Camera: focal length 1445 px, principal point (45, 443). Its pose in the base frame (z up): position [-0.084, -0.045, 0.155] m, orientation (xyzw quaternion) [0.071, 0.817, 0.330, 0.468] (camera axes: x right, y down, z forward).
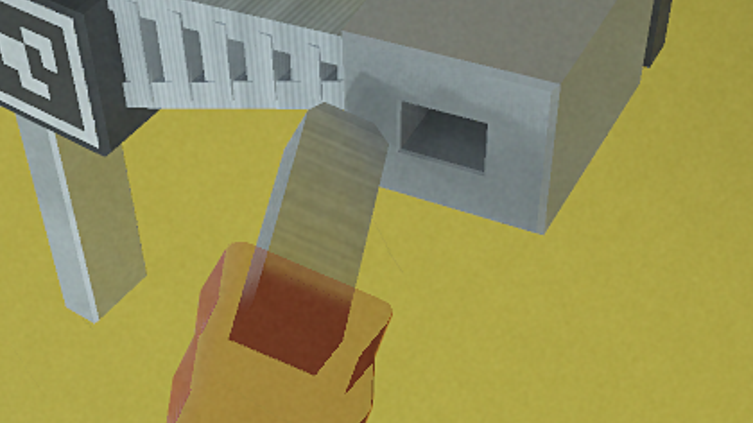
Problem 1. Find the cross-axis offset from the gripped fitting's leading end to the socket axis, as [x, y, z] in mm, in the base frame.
[-4.8, 3.6, -1.3]
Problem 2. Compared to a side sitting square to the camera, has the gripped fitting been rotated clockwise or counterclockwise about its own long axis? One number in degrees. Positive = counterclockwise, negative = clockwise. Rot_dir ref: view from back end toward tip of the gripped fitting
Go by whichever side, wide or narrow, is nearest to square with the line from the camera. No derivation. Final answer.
-14
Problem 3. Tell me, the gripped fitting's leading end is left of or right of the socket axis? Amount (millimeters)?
6 mm left
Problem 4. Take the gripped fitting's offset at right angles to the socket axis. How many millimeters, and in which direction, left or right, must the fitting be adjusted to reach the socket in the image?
6 mm, right
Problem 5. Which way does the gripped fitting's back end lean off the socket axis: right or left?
Right
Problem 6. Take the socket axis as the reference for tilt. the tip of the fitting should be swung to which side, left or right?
right
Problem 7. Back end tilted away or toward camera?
toward
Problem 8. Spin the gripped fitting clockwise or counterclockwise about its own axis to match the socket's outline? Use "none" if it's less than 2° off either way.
Counterclockwise
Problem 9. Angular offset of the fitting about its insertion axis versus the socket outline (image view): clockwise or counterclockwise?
clockwise
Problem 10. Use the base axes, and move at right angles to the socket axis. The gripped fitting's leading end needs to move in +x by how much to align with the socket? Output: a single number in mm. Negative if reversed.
-5
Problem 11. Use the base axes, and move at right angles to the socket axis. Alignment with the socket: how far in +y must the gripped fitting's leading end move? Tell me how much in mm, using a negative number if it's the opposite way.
4
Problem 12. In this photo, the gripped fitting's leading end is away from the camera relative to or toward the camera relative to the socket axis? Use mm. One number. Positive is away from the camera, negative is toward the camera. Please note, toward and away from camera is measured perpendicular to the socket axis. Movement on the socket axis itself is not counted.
1
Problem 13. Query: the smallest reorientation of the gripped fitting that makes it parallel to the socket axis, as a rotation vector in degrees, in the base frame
[7, 16, -1]
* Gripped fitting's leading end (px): (341, 125)
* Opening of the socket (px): (441, 138)
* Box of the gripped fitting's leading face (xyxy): [309, 101, 374, 147]
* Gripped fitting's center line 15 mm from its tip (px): (298, 286)
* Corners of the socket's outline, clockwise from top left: (399, 102), (486, 125), (483, 174), (399, 150)
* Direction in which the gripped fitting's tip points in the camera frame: [0.29, -0.79, 0.54]
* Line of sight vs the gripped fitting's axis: 42°
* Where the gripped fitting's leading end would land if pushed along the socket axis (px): (360, 100)
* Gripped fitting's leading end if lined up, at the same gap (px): (423, 163)
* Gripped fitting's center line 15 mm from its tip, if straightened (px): (229, 272)
